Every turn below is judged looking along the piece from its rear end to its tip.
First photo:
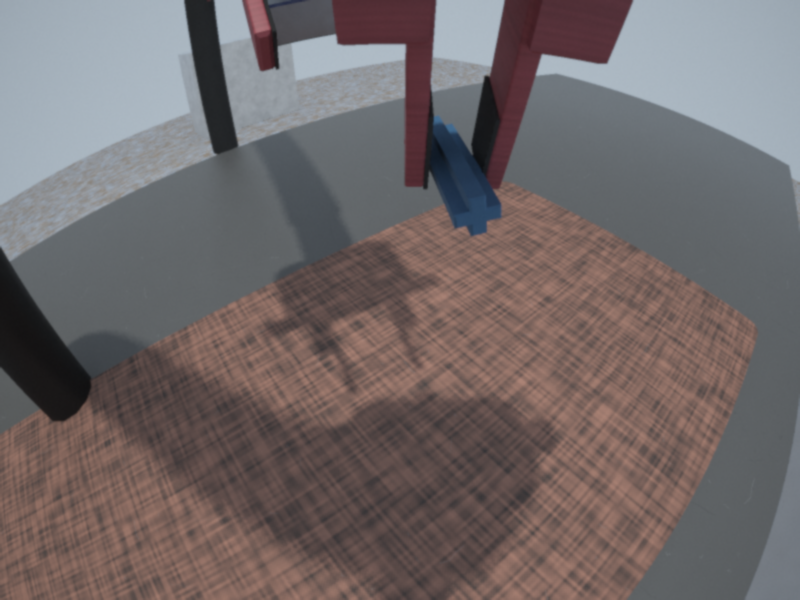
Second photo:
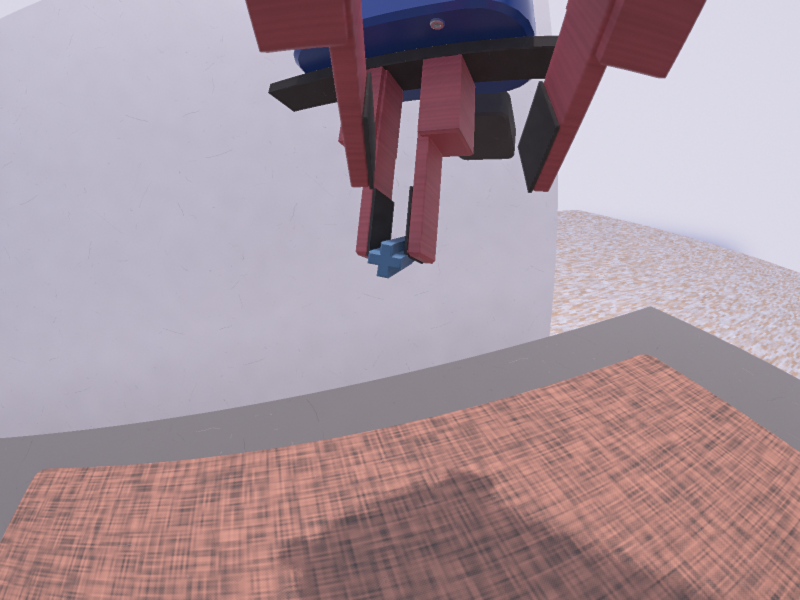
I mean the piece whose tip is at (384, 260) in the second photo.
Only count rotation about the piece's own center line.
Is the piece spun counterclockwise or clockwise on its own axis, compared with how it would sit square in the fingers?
Counterclockwise
